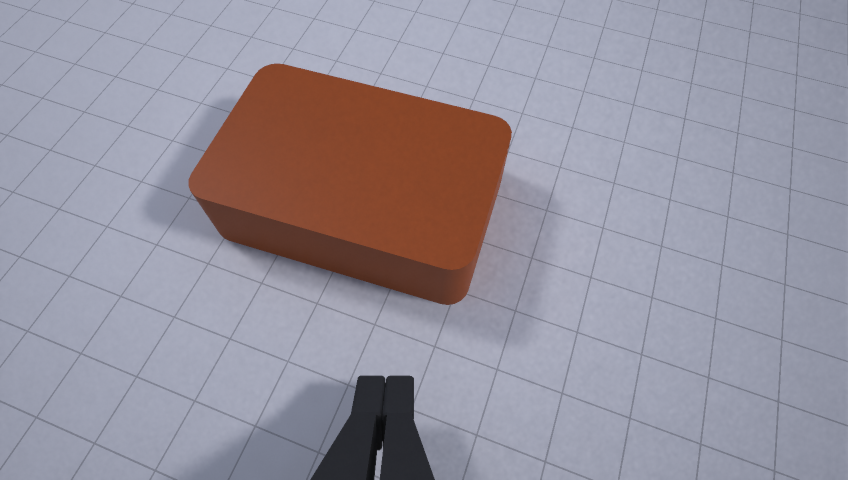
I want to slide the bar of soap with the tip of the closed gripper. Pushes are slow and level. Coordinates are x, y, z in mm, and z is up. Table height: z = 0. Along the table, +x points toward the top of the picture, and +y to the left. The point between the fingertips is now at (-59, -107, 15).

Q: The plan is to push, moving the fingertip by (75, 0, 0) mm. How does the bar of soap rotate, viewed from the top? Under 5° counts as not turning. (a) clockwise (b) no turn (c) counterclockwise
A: c

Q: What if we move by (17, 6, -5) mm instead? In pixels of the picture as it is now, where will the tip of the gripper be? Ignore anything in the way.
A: (369, 339)

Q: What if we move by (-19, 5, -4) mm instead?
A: (365, 467)
